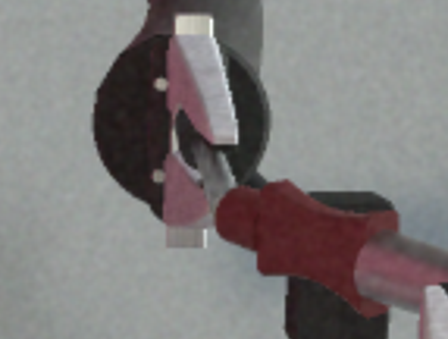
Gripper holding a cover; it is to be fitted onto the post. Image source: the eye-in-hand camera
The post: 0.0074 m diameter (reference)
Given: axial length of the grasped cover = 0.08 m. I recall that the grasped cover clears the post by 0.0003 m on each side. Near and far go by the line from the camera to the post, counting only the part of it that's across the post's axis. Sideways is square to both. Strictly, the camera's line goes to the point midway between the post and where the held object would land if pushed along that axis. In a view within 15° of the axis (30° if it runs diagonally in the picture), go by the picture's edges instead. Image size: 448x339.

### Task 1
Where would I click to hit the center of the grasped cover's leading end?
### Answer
[237, 213]

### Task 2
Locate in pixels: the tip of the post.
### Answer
[228, 209]

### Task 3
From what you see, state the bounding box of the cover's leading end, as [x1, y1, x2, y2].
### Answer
[213, 185, 260, 242]

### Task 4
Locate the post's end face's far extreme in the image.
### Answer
[234, 224]

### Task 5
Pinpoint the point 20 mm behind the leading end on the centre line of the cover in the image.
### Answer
[303, 238]

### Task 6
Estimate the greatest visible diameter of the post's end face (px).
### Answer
34 px

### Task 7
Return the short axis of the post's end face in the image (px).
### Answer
32 px

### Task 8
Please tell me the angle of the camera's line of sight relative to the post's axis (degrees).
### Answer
18 degrees

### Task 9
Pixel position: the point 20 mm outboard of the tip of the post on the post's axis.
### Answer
[238, 238]

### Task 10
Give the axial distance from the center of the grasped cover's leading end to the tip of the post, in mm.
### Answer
14 mm

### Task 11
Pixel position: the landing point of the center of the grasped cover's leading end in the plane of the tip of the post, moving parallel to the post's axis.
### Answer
[229, 195]

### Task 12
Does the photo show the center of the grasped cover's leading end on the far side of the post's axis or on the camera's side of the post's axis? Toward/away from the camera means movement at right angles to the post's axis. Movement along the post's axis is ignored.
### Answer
camera's side

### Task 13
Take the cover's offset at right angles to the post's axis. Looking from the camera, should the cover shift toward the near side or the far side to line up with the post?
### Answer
Far side

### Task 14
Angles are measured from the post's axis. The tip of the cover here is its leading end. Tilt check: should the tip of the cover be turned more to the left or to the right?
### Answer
right

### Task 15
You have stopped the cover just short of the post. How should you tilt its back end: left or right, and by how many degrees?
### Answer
Left, 29°

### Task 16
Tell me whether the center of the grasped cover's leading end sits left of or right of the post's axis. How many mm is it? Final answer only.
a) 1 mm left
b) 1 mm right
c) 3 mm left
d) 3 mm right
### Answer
b
